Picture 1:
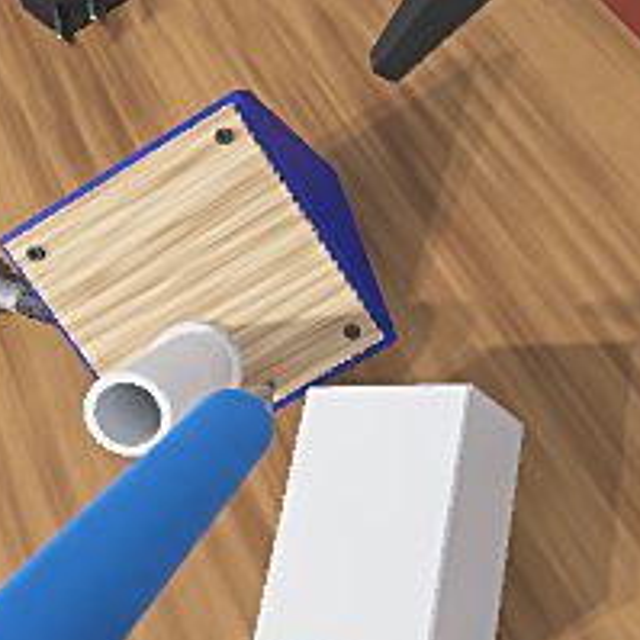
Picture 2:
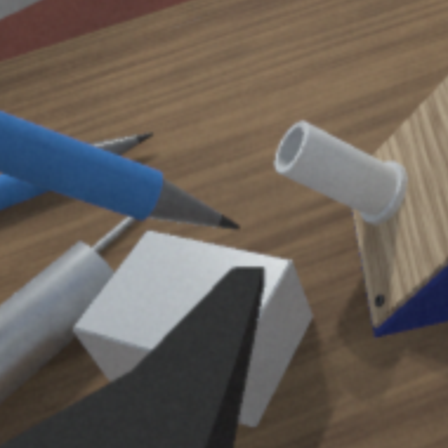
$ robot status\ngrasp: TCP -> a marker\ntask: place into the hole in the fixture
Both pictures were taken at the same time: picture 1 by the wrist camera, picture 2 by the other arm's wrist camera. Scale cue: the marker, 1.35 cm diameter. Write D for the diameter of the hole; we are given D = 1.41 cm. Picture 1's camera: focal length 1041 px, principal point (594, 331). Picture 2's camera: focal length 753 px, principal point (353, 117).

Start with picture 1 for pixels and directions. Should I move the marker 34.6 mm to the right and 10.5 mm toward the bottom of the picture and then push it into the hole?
Not yet. That move goes the wrong way. Tilt the marker's tail end 3 deg to the left, pivoting on its leading end. Shift the marker 34.6 mm to the left and 10.5 mm toward the bottom of the picture. Then push it straight in.
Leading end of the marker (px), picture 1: (271, 384)
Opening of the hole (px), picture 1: (127, 414)
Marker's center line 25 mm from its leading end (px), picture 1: (234, 425)
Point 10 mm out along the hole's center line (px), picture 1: (105, 430)
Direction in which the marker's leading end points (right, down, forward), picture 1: [-0.05, -0.23, 0.97]
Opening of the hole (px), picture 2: (290, 146)
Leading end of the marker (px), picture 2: (238, 227)
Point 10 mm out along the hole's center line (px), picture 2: (263, 133)
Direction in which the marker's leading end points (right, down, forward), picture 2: [0.79, 0.38, 0.48]
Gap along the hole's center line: 13.9 mm
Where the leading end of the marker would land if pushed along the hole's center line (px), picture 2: (280, 245)
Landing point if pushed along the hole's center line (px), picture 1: (292, 365)

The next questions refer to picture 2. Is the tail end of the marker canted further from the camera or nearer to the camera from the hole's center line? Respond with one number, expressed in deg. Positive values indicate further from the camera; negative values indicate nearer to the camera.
-1
